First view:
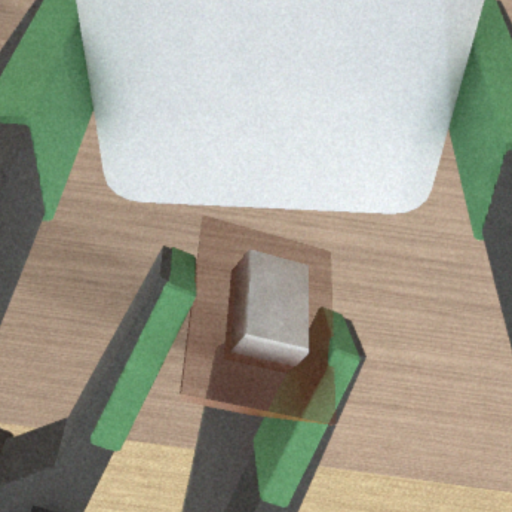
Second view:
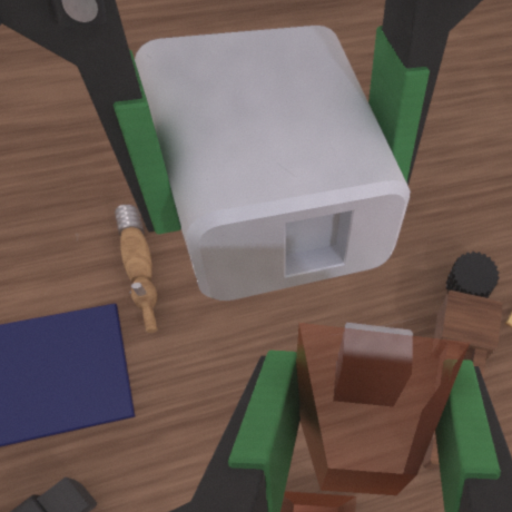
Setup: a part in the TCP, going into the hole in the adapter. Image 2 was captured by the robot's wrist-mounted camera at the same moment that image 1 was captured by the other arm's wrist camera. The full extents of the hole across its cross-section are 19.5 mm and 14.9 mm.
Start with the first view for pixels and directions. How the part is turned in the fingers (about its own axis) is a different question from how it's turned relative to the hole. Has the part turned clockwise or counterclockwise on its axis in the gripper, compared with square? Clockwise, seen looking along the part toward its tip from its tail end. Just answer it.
clockwise
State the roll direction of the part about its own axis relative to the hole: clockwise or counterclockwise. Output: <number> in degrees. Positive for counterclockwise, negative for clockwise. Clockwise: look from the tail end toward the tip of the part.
-0.8
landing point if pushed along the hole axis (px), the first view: (289, 185)
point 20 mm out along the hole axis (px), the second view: (346, 319)
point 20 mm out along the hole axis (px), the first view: (282, 214)
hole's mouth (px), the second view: (317, 245)
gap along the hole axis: 31.8 mm
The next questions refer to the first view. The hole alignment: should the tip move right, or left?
left
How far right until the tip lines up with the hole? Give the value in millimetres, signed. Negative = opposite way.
-0.6
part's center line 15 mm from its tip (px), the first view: (245, 334)
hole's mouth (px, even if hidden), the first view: (288, 139)
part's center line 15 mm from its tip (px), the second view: (368, 417)
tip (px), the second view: (372, 345)
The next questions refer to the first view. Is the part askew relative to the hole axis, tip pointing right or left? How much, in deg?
right, 22.8 deg
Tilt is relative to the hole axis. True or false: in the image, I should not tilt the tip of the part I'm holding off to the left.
False
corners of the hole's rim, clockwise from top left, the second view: (285, 224), (352, 211), (344, 264), (286, 276)
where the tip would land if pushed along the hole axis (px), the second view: (321, 219)
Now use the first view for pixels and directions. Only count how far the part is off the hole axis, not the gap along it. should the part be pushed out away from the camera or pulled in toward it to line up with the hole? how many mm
pushed out away from the camera, 9.2 mm
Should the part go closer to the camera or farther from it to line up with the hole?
Farther
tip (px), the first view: (279, 297)
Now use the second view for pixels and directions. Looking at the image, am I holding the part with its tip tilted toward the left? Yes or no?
No
